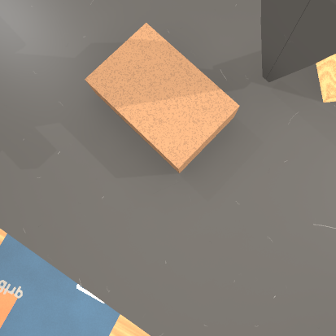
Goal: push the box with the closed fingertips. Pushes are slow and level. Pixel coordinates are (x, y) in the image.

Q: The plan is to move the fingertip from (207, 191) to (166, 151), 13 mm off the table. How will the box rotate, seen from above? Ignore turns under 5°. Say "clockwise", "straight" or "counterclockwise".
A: clockwise
